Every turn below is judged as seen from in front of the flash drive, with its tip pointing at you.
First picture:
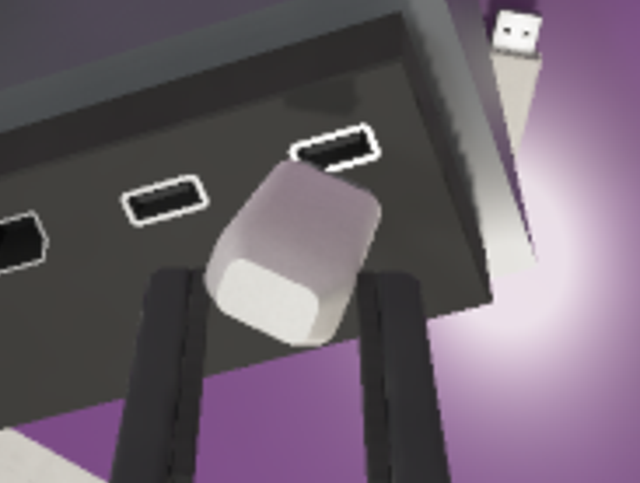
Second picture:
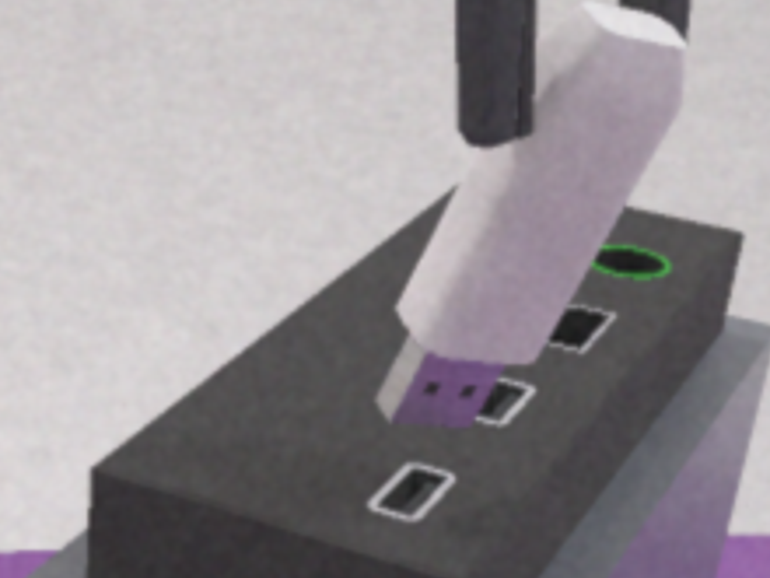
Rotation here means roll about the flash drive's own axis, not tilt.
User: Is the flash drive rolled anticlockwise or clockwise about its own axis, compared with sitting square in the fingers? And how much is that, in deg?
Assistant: anticlockwise, 21.0°
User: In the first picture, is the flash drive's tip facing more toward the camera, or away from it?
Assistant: away
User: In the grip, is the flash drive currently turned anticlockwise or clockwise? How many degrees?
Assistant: anticlockwise, 21.0°
